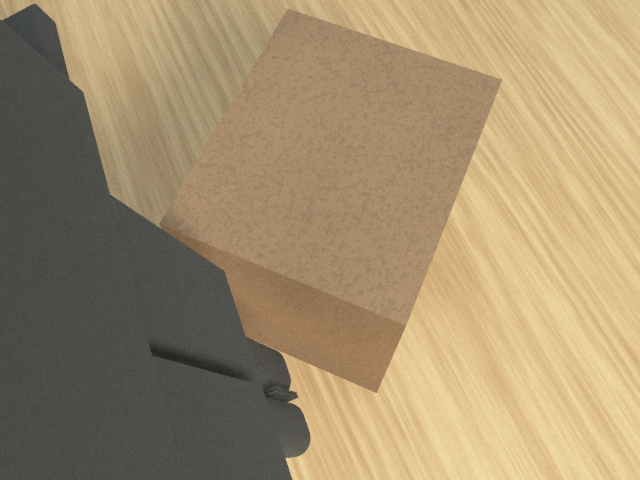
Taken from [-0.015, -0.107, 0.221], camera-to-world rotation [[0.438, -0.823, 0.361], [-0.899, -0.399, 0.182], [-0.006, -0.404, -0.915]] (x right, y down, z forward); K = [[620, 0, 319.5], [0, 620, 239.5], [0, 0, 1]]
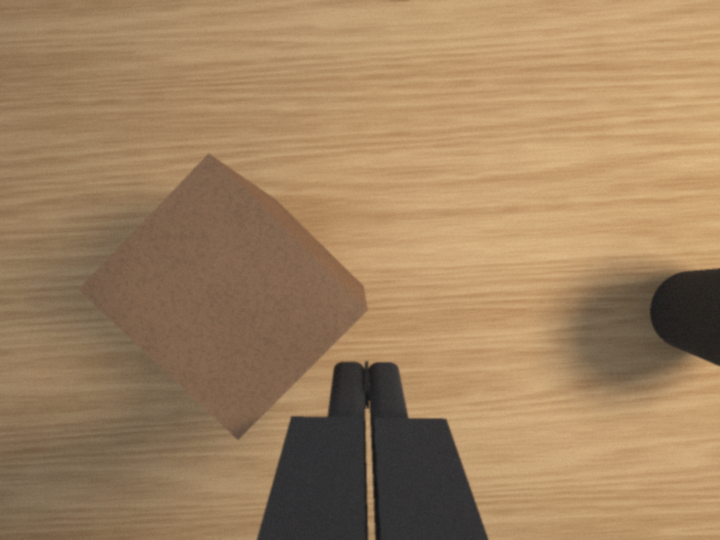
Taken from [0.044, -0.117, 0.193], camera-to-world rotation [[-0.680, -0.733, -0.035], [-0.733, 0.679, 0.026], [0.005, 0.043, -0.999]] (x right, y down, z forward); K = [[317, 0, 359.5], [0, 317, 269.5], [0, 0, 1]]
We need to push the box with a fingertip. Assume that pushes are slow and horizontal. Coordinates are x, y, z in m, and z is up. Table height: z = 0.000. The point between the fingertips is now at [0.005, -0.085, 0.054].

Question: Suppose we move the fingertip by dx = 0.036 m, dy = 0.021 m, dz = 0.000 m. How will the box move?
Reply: It slides, and turns clockwise by about 25° (seen from above).

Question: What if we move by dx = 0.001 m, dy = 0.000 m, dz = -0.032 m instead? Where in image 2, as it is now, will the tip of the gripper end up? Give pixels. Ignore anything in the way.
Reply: [363, 347]
